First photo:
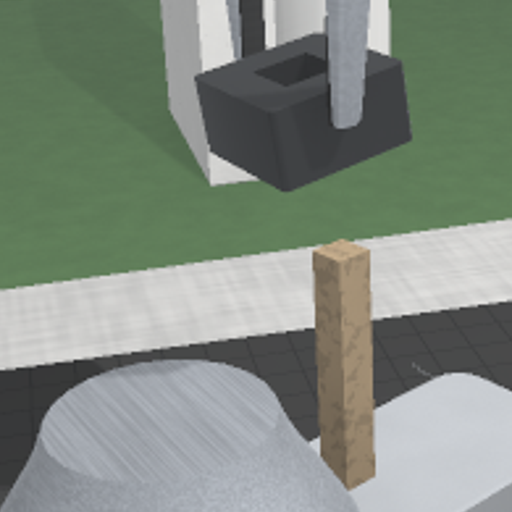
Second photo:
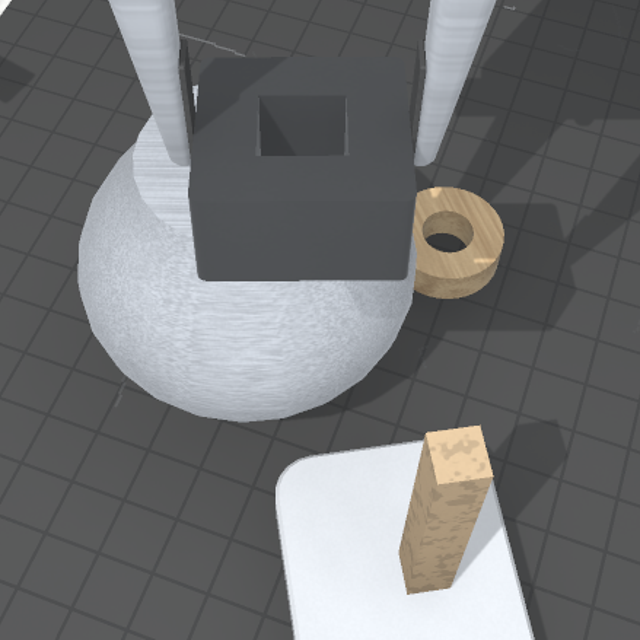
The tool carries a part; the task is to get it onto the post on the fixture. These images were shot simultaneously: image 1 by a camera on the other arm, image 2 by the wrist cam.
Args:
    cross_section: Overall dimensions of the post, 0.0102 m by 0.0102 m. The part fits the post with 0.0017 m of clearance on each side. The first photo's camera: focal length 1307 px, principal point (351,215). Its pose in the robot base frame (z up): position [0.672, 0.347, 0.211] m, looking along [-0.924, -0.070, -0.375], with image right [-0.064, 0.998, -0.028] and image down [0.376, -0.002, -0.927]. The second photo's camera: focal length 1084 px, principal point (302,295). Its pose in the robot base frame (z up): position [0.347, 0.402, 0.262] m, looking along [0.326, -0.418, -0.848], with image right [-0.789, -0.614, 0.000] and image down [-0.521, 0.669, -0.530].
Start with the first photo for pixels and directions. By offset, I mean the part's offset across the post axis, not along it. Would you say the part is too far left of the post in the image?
Yes
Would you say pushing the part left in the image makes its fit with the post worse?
Yes
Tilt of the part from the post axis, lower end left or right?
Right
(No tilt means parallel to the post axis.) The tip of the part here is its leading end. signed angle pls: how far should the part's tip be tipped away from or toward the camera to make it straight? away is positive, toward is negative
-4°
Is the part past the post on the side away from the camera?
No
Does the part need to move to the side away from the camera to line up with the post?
Yes
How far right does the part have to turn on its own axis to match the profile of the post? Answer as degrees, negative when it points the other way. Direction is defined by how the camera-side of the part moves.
9
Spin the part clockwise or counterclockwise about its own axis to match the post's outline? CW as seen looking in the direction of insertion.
Counterclockwise
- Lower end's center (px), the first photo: (309,146)
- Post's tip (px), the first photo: (340,250)
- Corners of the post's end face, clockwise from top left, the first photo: (312,250), (342,238), (369,249), (339,262)
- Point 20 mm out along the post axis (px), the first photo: (338,175)
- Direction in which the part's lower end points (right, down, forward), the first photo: [0.14, 0.88, 0.44]
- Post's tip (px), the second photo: (459,454)
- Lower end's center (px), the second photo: (302,206)
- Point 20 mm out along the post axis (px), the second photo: (473,405)
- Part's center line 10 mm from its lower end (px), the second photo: (302,161)
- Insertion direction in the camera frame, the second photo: [0.00, 0.53, 0.85]
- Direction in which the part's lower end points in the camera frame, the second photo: [0.00, 0.64, 0.77]
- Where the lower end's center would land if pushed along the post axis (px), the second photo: (302,332)
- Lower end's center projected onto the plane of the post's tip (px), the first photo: (316,318)
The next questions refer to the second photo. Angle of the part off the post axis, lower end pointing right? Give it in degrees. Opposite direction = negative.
1
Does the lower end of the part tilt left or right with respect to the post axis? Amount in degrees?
Right, 1°
